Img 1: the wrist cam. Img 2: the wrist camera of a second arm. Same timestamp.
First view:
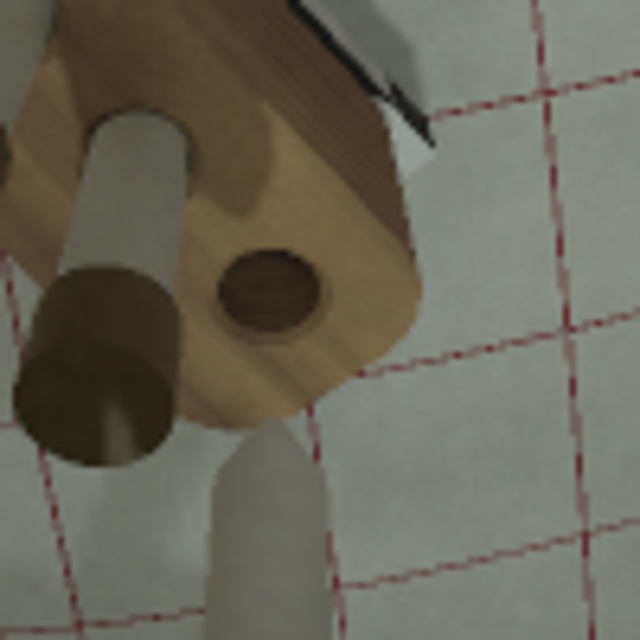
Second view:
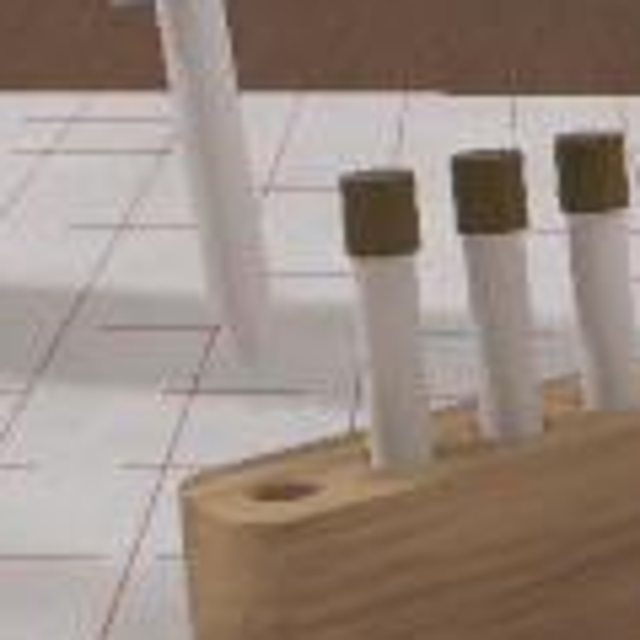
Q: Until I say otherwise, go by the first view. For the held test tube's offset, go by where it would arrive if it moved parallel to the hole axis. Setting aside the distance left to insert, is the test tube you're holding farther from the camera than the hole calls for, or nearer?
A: Farther

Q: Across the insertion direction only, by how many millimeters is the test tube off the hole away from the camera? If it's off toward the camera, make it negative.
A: +3.6 mm

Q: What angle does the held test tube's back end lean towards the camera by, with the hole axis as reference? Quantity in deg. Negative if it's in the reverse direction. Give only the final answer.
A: -5

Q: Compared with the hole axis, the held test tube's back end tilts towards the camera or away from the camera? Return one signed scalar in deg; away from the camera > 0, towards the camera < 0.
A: 5
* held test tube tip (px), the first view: x=271, y=426
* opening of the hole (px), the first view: x=269, y=296
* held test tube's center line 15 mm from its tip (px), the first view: x=269, y=535
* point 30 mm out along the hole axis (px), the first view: x=271, y=467
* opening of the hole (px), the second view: x=286, y=487
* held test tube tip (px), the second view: x=251, y=363
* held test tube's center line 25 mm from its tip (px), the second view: x=222, y=196
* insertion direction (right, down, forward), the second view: [0.09, 1.00, -0.01]
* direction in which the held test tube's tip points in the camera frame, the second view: [0.17, 0.98, -0.05]
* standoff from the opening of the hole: 18.5 mm
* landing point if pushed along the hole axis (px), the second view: x=262, y=488
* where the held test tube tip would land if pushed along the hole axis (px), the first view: x=270, y=326

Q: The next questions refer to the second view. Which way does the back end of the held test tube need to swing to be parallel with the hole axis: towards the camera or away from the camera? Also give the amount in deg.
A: 2° towards

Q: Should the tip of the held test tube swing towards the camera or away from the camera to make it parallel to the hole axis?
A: away
